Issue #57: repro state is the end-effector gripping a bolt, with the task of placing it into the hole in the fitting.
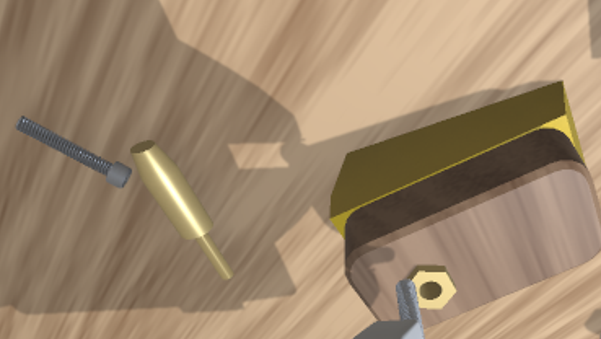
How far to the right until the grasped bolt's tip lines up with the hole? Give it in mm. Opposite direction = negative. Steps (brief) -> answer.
Tip at [405, 286], hole at [430, 290]
Gap along the axis ≈ 9.0 mm
Pushed straight in, it lands at [402, 260]
Its miss has a component of 23.6 px to the left
Scale that way ≈ 4.71 px/mm
Offset = 23.6 / 4.71 = 5.0 mm
Final answer: 5.0
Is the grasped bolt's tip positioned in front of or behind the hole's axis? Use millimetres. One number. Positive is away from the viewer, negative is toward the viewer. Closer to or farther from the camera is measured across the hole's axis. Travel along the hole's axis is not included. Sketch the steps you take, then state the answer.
Tip at [405, 286], hole at [430, 290]
Gap along the axis ≈ 9.0 mm
Pushed straight in, it lands at [402, 260]
Its miss has a component of 33.2 px toward the viewer
Scale that way ≈ 3.81 px/mm
Offset = 33.2 / 3.81 = 8.7 mm
Final answer: -8.7
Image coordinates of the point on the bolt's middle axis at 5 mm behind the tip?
[408, 302]
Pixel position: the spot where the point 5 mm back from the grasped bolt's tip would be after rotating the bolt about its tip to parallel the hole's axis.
[407, 302]
